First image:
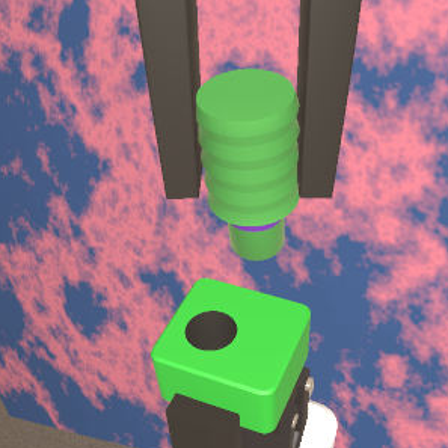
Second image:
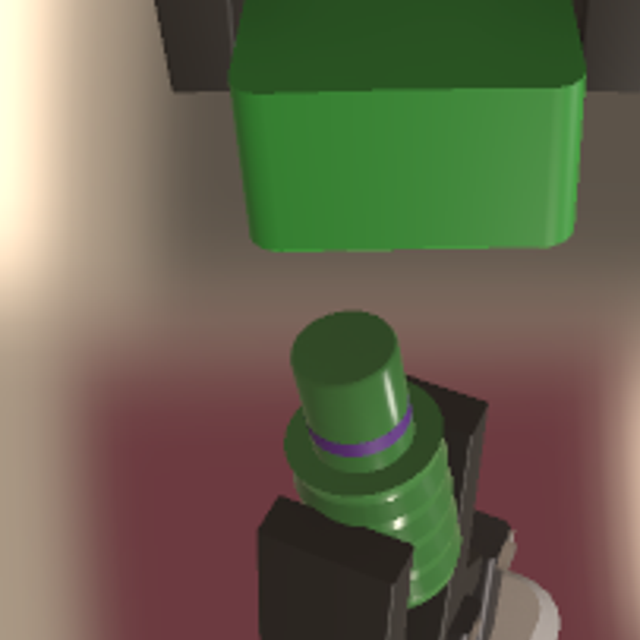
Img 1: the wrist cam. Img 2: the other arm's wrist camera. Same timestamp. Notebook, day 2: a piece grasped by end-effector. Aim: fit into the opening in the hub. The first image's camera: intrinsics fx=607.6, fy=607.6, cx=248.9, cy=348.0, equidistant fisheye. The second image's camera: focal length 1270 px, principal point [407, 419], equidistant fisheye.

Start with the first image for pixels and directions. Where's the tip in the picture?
[257, 241]
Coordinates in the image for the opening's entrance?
[211, 330]
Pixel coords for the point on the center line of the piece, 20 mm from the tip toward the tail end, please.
[251, 165]
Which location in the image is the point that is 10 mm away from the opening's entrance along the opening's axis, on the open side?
[207, 299]
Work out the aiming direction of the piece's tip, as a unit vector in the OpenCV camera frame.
[0.07, 0.54, 0.84]
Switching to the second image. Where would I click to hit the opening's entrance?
[430, 123]
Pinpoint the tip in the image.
[343, 346]
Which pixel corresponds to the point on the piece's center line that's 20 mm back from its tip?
[372, 474]
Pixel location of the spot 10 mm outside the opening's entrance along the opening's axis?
[432, 207]
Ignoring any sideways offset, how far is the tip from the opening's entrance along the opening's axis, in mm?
21 mm
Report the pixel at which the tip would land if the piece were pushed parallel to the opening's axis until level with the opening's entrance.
[328, 175]
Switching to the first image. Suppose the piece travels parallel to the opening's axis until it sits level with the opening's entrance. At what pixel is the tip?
[259, 311]
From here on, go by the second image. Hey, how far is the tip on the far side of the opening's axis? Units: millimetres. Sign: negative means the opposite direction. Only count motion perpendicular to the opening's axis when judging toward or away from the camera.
-8
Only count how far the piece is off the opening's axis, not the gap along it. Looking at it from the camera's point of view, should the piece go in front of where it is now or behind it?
behind
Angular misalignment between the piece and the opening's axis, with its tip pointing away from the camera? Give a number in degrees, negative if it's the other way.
1
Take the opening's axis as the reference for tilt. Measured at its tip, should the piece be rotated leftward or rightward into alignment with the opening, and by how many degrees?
Rightward, 6°
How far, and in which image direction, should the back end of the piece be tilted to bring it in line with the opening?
6° to the left
